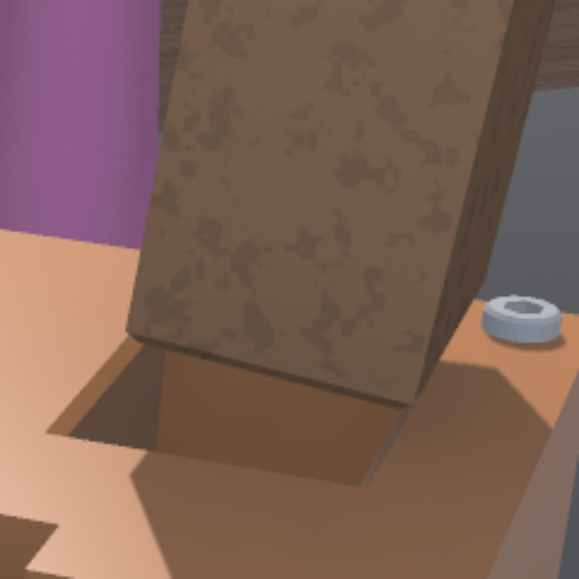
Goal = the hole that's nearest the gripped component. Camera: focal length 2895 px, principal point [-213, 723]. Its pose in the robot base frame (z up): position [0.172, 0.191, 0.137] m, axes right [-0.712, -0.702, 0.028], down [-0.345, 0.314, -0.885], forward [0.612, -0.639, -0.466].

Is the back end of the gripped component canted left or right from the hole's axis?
right
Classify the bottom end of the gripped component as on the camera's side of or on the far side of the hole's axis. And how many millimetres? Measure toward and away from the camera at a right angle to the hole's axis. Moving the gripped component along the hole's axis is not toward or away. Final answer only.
2 mm to the far side
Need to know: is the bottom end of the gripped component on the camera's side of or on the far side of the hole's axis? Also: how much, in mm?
2 mm to the far side
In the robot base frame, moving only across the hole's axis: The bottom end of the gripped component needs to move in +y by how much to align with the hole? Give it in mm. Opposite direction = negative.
4
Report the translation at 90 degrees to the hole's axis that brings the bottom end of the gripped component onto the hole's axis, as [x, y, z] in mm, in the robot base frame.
[1.6, 3.6, 0.0]
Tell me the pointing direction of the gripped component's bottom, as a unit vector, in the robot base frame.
[0.09, 0.04, -1.00]
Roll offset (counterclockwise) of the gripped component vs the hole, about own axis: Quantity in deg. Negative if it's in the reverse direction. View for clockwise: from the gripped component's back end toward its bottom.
0
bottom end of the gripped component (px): [310, 316]
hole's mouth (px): [256, 385]
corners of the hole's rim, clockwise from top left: [169, 303], [435, 344], [356, 480], [61, 430]
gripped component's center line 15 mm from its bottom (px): [354, 119]
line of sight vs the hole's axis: 69 degrees
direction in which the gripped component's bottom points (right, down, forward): [-0.12, 0.86, 0.49]
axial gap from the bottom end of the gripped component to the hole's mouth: 5 mm
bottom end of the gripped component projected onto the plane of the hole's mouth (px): [302, 379]
